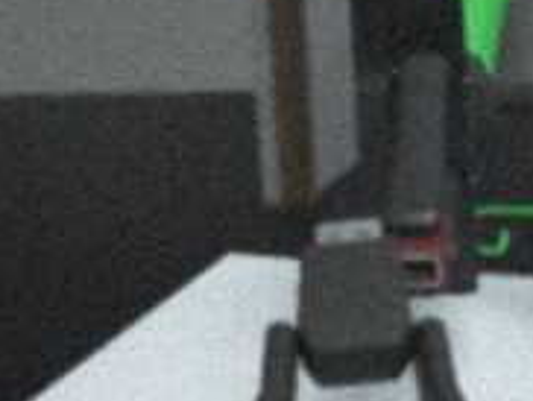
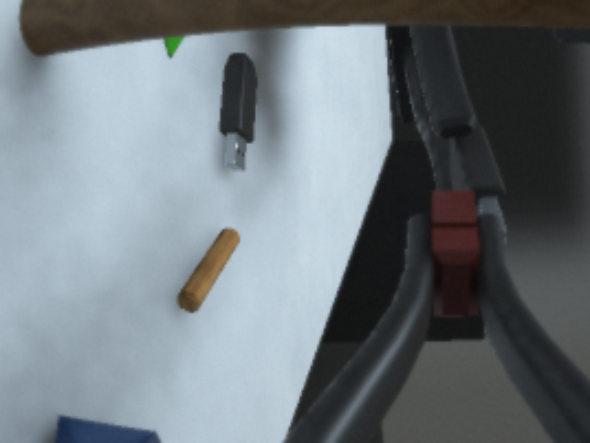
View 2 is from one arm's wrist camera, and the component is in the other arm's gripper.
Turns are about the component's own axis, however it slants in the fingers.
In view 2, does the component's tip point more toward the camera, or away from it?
Toward
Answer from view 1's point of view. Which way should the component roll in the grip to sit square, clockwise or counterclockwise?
Clockwise
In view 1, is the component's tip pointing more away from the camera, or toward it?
Away
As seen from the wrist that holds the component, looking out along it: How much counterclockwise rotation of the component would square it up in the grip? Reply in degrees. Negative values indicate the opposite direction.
-5
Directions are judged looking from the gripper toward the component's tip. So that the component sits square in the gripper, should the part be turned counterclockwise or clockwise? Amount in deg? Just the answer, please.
5° clockwise
